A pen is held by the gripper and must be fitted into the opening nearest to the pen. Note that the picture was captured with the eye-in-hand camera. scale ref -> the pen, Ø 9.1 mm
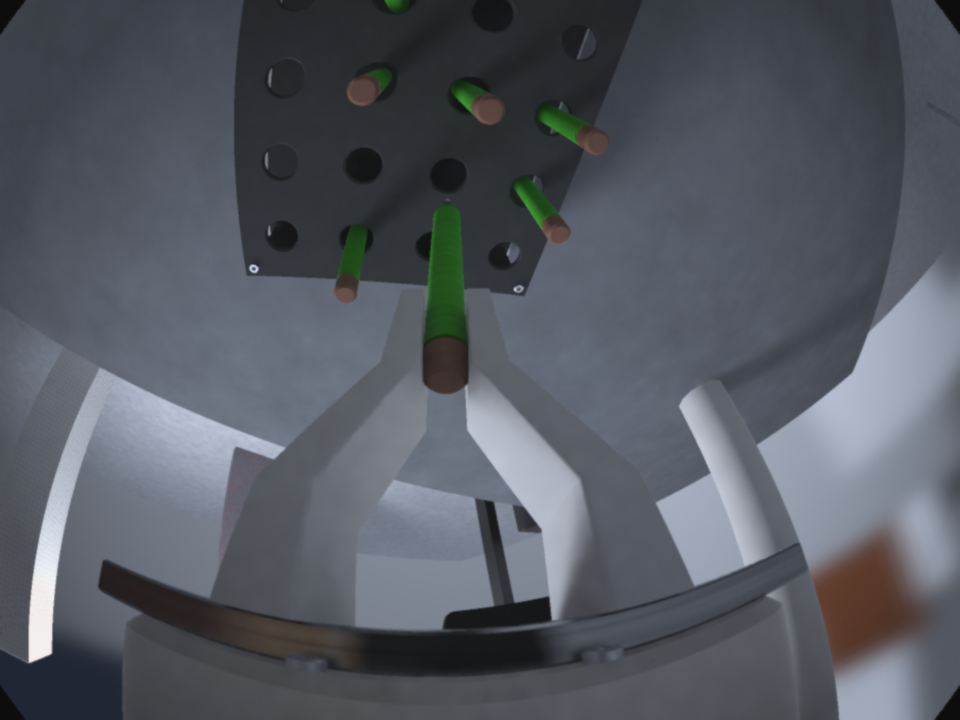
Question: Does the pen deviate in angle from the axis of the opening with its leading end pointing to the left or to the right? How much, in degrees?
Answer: 5 degrees right
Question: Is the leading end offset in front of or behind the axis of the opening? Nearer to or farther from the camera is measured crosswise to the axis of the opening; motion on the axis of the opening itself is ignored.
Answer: Behind
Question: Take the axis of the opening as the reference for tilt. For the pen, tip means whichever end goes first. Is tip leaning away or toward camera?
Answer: away
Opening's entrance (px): x=449, y=175
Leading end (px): x=447, y=199
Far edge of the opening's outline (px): x=453, y=191
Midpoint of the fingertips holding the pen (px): x=445, y=329
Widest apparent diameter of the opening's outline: 37 px
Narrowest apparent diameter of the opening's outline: 34 px
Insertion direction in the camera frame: [-0.16, -0.74, 0.65]
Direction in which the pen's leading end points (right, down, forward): [-0.07, -0.74, 0.67]
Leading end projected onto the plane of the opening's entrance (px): x=442, y=180
